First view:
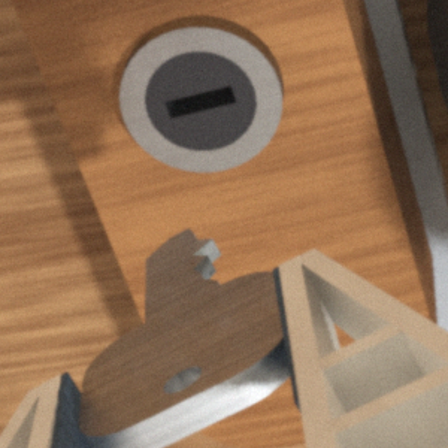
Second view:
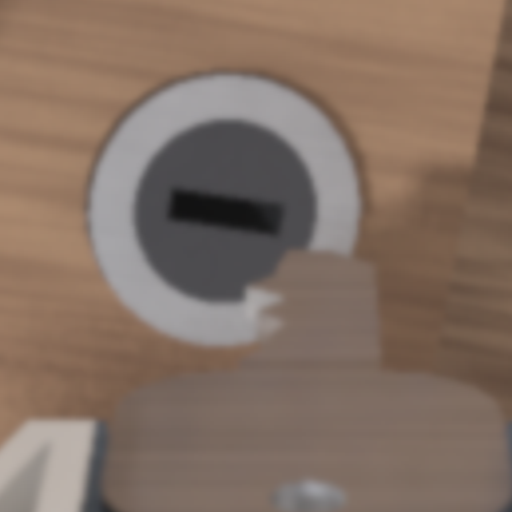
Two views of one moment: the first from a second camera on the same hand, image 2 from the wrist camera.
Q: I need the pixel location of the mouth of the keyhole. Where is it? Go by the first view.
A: [200, 102]

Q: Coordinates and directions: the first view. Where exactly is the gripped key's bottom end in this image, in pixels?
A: [183, 240]

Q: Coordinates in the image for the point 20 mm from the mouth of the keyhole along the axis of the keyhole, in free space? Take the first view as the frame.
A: [187, 181]

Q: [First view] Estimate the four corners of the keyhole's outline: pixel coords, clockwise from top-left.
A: [164, 101], [231, 85], [236, 102], [170, 118]

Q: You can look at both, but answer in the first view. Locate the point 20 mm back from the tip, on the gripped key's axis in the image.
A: [186, 307]

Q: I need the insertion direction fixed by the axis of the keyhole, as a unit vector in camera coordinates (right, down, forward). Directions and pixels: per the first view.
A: [0.10, -0.60, 0.79]

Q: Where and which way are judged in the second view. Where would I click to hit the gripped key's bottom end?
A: [308, 264]

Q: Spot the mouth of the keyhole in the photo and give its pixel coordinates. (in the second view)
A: [225, 212]

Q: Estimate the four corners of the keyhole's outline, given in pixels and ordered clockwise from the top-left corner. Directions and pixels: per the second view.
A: [171, 187], [284, 204], [279, 236], [166, 219]

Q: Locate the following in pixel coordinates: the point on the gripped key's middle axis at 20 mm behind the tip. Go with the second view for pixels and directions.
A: [308, 378]

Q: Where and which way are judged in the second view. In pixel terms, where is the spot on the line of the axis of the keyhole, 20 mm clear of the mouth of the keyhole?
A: [274, 259]

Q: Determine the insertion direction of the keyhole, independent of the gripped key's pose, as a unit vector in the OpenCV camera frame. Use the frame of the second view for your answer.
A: [-0.19, -0.25, 0.95]

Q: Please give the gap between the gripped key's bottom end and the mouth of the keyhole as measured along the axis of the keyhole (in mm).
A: 31

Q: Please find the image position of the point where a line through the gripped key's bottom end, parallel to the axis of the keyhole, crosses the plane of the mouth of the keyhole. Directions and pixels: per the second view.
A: [229, 192]

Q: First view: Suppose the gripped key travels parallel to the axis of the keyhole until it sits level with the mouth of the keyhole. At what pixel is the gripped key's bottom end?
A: [203, 112]

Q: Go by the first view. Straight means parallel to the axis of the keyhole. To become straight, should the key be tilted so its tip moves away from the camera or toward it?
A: It should be tilted so its tip moves toward the camera.

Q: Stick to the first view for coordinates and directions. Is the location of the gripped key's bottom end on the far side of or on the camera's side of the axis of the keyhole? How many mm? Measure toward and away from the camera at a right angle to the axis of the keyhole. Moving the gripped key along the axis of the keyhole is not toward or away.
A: 1 mm to the far side

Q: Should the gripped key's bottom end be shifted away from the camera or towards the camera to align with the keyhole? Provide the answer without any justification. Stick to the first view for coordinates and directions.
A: towards

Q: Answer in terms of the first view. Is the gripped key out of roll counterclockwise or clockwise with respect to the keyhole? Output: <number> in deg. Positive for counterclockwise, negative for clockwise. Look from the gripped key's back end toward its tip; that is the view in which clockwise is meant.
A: 11

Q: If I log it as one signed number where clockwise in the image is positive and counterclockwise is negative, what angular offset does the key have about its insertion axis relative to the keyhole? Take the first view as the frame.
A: -11°

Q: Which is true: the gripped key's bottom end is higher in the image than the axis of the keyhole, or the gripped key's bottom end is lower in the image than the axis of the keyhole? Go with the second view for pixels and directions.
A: higher

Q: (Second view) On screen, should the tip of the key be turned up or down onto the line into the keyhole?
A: down
